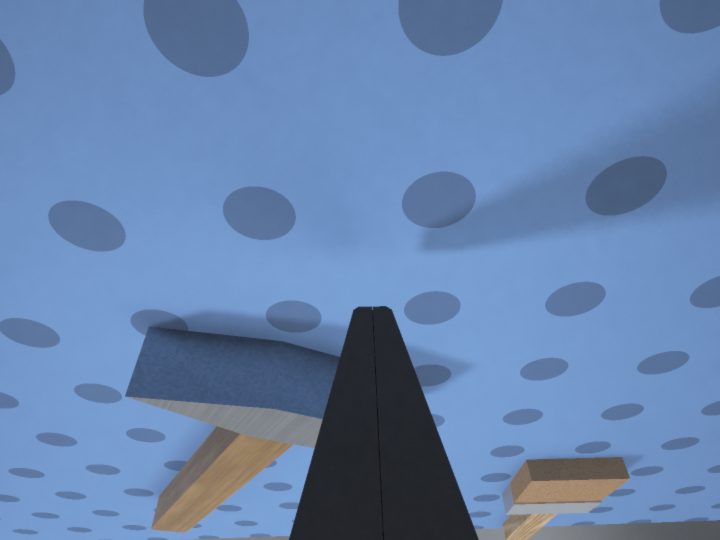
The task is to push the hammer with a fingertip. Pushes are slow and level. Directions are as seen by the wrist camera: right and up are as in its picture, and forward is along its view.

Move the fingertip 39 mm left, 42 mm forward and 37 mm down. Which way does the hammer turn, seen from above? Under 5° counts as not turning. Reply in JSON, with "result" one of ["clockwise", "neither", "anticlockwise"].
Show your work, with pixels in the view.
The push goes from (372, 313) to (260, 405).
In the view, it goes mostly left.
The center of mass is at (291, 409). Projected to the push's height, it's at (290, 425).
The push's line passes above the center of mass.
Pushing left, above the center of mass, turns it counterclockwise.
Answer: {"result": "anticlockwise"}

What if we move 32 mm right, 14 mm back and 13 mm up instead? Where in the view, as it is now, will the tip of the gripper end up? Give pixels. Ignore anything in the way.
(508, 264)

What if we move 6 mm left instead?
(347, 313)
